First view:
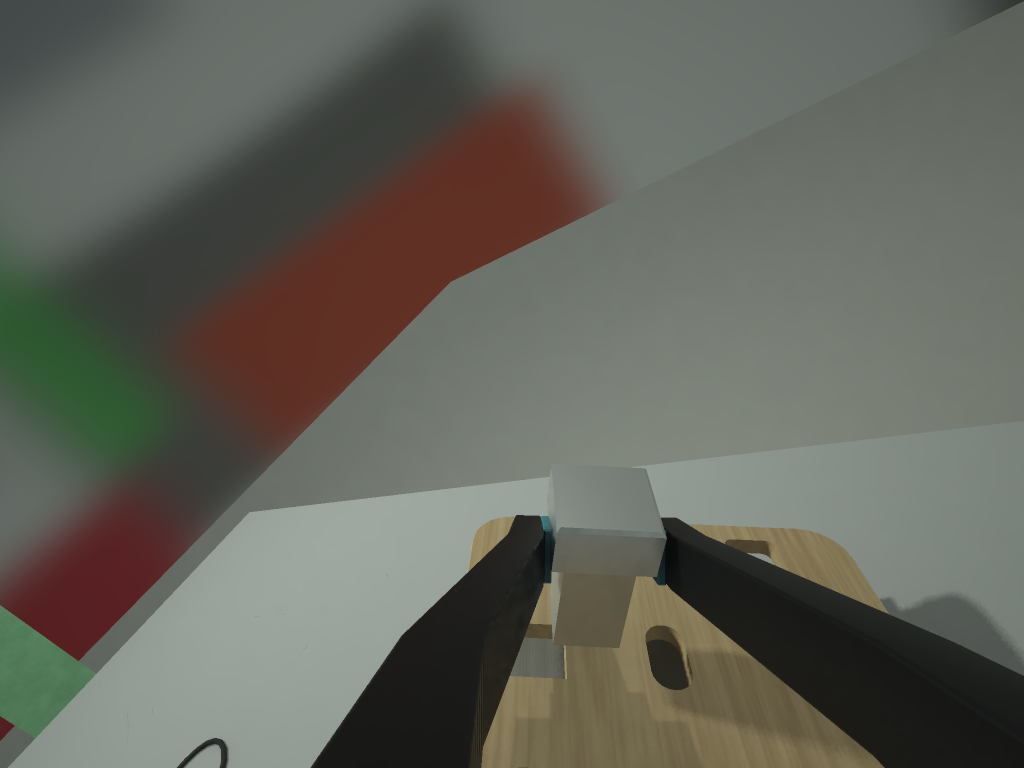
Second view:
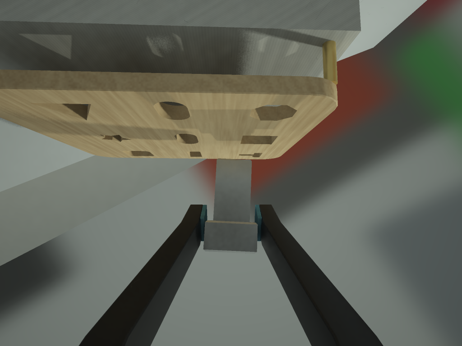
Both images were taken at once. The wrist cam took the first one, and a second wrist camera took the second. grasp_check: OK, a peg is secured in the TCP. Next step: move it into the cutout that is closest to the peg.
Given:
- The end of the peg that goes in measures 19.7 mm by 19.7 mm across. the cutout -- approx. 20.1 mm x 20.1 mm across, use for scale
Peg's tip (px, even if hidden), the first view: (582, 620)
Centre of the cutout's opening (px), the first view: (534, 649)
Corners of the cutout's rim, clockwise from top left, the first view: (505, 622), (564, 625), (567, 679), (501, 675)
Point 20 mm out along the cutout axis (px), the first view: (537, 604)
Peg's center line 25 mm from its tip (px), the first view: (593, 563)
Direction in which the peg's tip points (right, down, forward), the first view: [-0.06, 0.86, 0.50]
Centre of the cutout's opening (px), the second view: (258, 140)
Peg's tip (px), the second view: (234, 162)
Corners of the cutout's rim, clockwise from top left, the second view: (242, 135), (278, 136), (271, 144), (240, 143)
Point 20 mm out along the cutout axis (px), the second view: (258, 172)
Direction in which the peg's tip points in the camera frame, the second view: [0.05, -0.98, 0.18]
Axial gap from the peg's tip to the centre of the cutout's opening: 13.8 mm
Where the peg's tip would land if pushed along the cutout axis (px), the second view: (234, 140)
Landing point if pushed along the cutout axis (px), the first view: (579, 650)
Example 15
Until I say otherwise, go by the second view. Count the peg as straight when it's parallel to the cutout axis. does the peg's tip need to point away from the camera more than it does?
no
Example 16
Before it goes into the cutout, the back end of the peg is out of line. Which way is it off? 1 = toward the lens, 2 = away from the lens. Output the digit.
1
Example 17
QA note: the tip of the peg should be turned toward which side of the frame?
Left
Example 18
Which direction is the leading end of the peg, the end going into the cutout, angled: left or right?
right
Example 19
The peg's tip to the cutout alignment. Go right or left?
Right
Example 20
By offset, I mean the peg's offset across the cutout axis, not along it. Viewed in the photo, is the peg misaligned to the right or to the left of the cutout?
Left
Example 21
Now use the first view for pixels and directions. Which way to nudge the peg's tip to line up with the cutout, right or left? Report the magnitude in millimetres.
14.3 mm left
